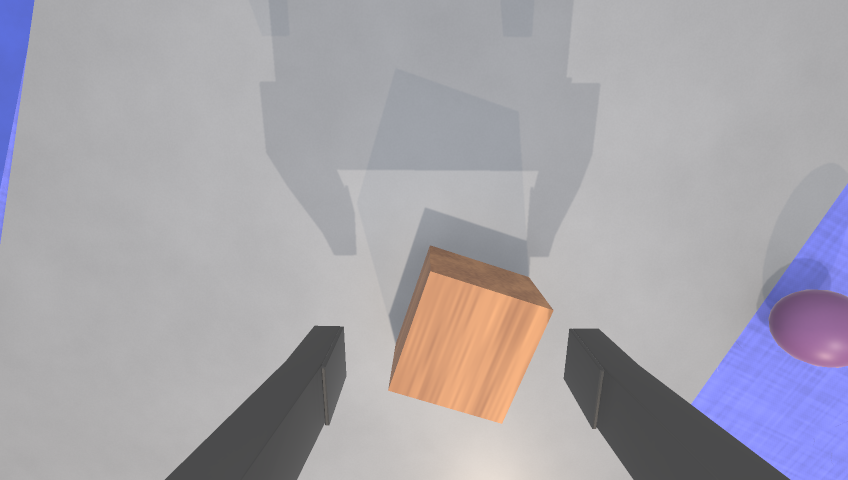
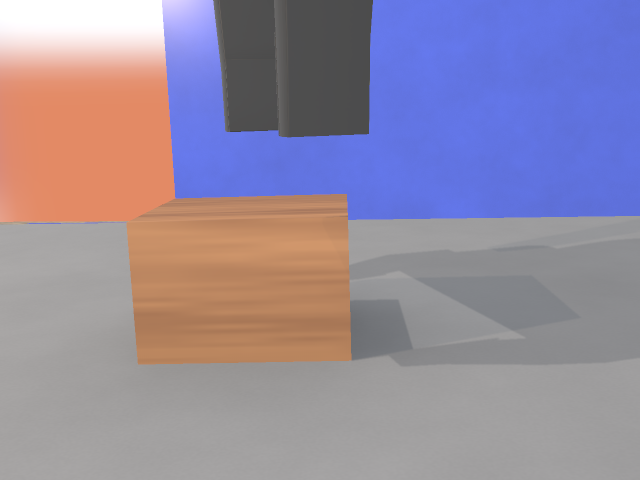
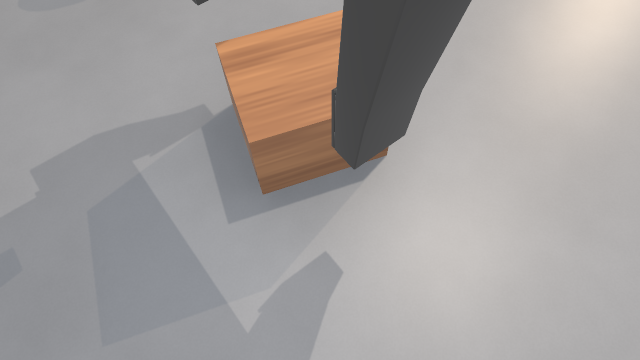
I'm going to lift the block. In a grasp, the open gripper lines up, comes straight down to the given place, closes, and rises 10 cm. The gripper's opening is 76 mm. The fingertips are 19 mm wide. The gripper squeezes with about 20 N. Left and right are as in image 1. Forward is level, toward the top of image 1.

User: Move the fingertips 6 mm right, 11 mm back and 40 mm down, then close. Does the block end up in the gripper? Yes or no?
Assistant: Yes

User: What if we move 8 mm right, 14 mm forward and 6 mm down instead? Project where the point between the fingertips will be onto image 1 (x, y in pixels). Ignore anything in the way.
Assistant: (478, 306)

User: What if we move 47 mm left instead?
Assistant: (318, 351)

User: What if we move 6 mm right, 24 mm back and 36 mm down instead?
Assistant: (461, 356)

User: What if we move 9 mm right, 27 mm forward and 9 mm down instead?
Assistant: (481, 269)
